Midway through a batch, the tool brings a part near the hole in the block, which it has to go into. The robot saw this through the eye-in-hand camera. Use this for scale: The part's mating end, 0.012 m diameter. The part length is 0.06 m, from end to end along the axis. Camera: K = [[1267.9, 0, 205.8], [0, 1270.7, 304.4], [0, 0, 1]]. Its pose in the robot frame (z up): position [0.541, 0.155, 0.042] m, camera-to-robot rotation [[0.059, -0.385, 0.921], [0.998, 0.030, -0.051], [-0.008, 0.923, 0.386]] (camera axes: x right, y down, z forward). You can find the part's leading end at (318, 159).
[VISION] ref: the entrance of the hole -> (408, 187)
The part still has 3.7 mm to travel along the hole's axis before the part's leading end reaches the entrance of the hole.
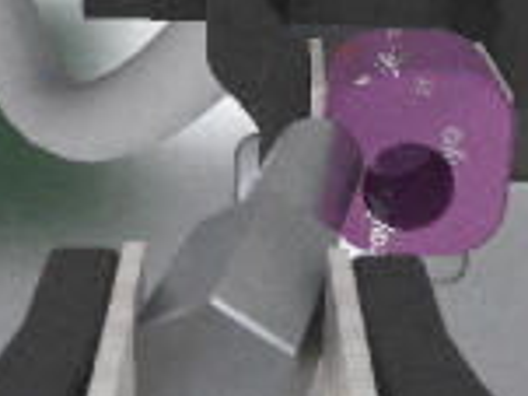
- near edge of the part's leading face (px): (312, 123)
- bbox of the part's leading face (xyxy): [282, 123, 356, 194]
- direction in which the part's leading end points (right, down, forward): [0.24, -0.44, 0.87]
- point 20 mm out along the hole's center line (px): (422, 242)
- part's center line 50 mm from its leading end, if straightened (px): (330, 322)
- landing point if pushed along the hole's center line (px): (318, 150)
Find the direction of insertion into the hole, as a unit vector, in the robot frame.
[1.00, 0.00, -0.03]
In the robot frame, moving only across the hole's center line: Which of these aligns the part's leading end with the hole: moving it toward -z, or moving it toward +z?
+z
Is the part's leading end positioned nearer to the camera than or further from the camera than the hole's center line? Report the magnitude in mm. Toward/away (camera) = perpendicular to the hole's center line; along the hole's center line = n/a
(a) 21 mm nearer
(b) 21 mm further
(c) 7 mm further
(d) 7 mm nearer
d
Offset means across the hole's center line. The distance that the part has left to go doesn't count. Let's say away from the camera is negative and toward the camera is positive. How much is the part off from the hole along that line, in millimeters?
+7 mm
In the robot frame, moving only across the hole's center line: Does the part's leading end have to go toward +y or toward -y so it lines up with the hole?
+y
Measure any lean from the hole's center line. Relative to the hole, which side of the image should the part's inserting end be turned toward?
Left
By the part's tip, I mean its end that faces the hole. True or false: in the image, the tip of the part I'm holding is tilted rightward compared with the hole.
True
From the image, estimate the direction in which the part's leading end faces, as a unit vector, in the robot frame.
[0.98, 0.18, -0.07]
